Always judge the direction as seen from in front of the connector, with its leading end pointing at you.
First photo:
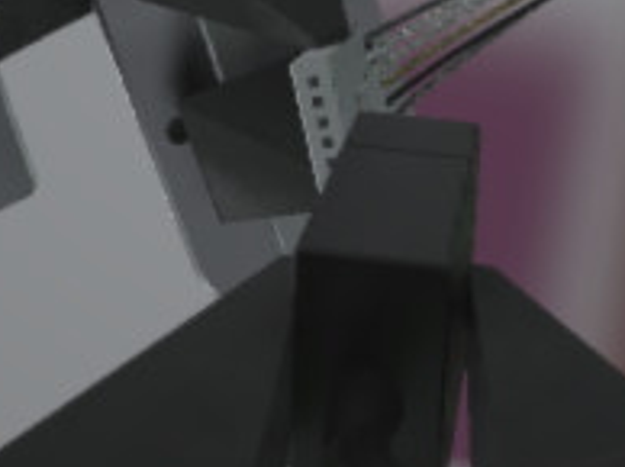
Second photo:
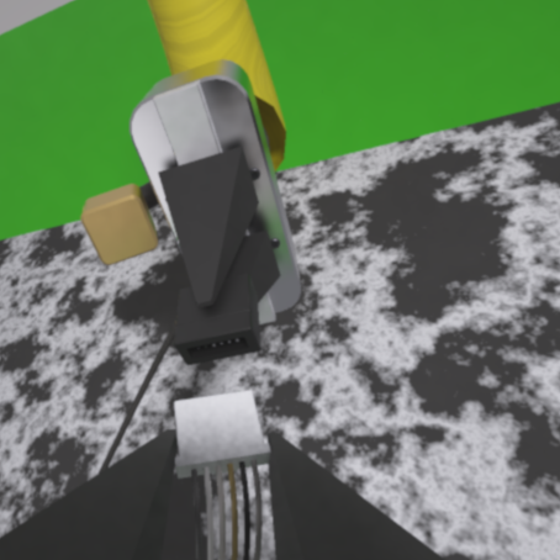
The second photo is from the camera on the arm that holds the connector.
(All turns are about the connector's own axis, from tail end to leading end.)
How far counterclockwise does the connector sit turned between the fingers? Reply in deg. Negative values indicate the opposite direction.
-3

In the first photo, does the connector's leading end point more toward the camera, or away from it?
Toward
